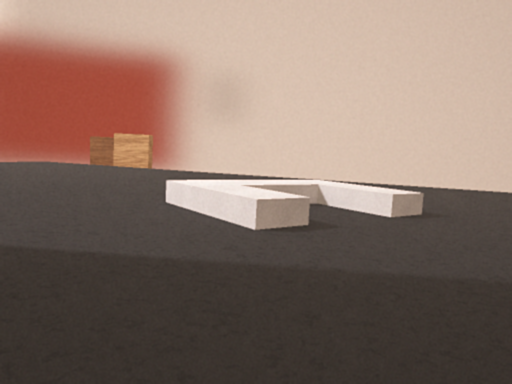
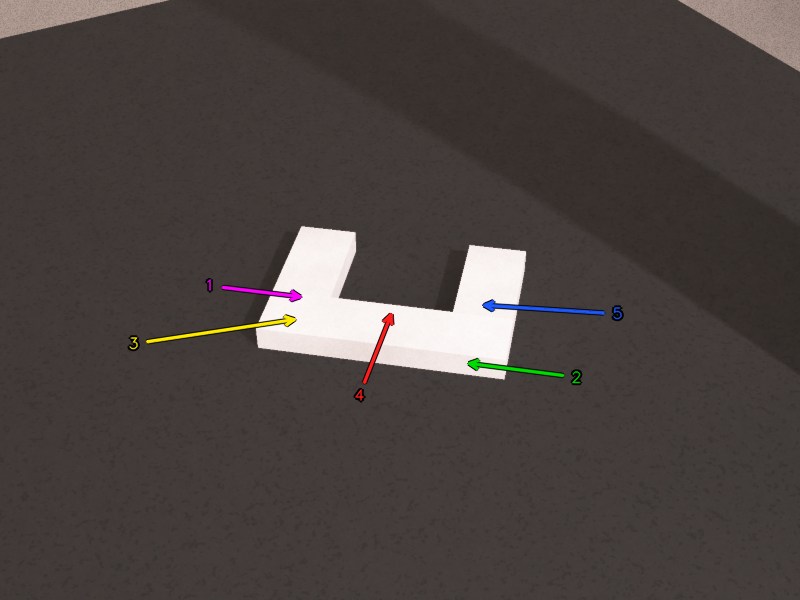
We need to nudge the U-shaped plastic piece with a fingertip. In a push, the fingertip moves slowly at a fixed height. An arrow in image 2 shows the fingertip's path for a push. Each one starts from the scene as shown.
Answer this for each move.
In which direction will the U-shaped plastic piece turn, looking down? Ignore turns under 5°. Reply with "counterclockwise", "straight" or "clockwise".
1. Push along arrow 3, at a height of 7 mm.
straight
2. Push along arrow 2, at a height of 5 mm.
clockwise
